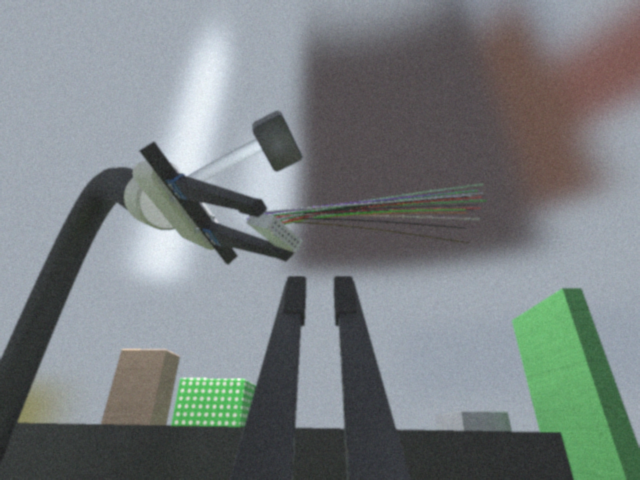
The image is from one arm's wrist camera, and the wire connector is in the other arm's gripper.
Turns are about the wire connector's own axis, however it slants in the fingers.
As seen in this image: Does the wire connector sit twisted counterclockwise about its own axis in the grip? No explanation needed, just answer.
yes
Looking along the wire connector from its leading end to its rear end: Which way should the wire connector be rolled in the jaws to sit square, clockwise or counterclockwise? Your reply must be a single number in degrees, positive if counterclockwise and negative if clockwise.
-17
